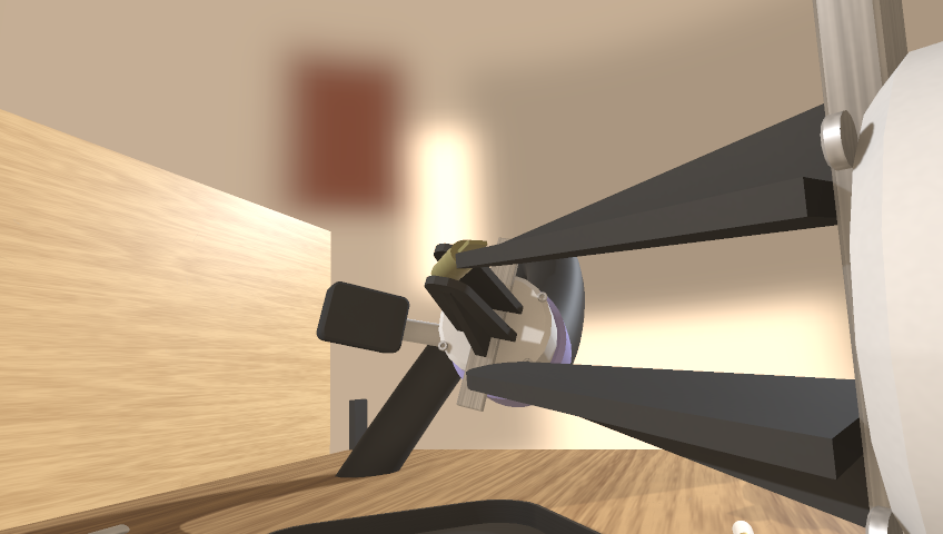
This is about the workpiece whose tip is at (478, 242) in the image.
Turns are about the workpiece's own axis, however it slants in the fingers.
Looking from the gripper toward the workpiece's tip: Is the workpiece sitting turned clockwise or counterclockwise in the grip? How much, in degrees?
clockwise, 18°
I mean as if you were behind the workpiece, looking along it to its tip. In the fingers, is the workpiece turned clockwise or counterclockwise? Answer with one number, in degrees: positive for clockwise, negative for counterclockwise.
18
